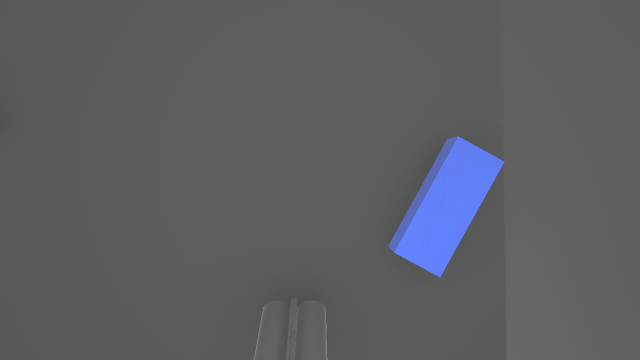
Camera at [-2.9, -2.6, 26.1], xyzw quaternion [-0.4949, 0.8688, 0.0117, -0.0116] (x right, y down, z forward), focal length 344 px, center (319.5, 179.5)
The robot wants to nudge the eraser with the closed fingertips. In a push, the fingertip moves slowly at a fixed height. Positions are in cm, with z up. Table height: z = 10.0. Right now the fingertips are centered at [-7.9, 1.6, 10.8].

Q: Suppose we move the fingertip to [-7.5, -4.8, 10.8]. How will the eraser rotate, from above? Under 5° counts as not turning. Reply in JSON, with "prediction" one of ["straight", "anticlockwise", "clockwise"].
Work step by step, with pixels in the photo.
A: The push goes from [294, 312] to [410, 232].
In the photo, it goes mostly right.
The center of mass is at [443, 205].
The push's line passes through the center of mass.
Pushing right, through the center of mass, slides it with almost no turn.
Answer: {"prediction": "straight"}
